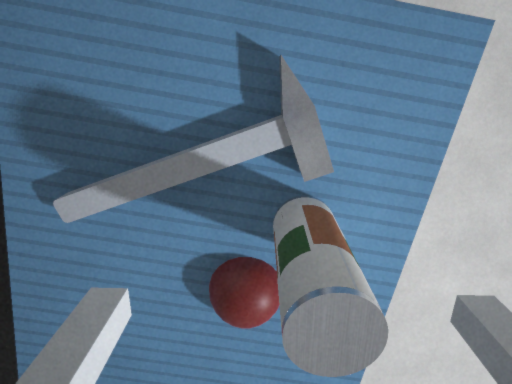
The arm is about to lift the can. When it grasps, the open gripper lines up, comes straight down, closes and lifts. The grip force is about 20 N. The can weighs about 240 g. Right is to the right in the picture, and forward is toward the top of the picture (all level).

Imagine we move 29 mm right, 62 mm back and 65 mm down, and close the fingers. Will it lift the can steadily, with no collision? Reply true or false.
true

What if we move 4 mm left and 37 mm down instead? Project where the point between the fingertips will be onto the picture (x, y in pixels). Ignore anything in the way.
(273, 243)

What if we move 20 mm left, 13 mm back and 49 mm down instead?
(234, 256)
